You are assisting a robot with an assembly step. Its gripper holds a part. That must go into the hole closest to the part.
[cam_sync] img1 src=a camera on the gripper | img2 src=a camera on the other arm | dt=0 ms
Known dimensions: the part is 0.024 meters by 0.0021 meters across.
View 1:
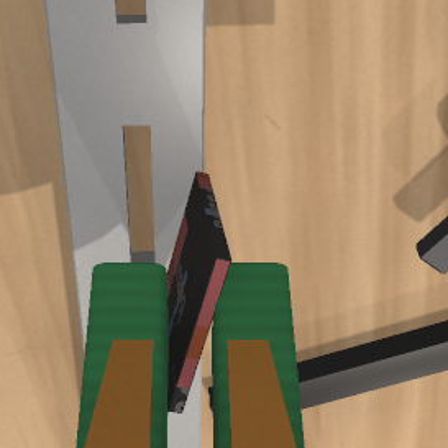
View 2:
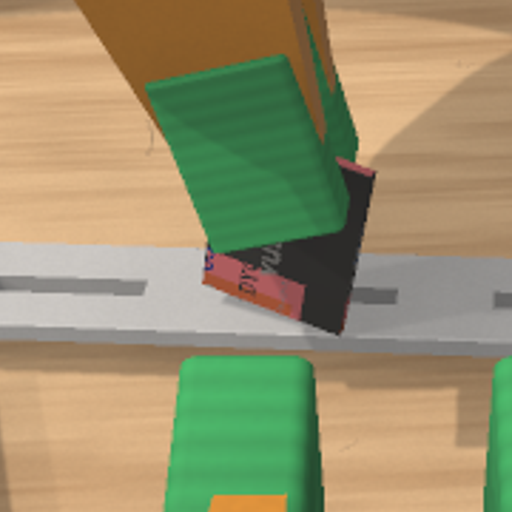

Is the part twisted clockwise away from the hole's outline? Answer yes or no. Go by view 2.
Yes

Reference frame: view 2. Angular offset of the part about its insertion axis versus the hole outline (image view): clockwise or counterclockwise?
clockwise

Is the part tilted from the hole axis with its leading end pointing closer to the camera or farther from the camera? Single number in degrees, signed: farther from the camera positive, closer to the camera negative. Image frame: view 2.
4

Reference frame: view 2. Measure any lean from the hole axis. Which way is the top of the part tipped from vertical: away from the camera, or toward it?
toward

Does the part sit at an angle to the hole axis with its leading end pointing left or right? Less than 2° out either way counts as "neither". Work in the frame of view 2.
Left

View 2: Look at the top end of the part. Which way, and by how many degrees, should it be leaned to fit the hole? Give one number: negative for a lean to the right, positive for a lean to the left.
+10°

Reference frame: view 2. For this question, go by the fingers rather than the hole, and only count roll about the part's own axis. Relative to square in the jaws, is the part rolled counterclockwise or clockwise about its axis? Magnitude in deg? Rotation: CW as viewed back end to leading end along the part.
15° clockwise

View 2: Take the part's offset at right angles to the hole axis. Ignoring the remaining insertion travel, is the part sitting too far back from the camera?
No.

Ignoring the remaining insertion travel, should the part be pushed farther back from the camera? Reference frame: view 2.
Yes.

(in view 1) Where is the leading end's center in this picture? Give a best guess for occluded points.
(182, 239)

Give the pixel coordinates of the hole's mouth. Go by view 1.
(139, 198)

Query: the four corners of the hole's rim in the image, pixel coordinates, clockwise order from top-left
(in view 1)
(122, 125), (150, 125), (155, 262), (130, 263)

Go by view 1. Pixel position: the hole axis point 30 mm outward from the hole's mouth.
(134, 318)

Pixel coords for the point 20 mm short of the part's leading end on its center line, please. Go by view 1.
(191, 296)

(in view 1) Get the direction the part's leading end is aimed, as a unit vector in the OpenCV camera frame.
[-0.07, -0.46, 0.89]

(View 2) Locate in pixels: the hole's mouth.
(318, 294)

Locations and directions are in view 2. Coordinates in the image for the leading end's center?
(272, 307)

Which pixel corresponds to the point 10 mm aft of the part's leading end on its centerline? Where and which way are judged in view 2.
(280, 260)

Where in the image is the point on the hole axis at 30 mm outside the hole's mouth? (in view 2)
(309, 137)

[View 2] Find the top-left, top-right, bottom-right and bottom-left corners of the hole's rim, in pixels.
(241, 283), (398, 288), (396, 304), (237, 299)

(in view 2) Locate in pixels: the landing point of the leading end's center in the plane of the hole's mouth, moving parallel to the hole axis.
(273, 318)

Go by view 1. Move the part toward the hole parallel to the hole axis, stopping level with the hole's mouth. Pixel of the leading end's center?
(182, 230)
